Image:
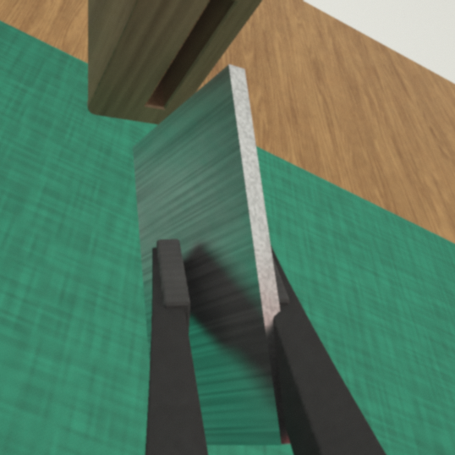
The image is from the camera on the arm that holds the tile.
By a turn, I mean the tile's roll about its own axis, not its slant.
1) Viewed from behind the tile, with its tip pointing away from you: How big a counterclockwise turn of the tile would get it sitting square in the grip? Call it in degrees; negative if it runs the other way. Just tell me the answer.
31
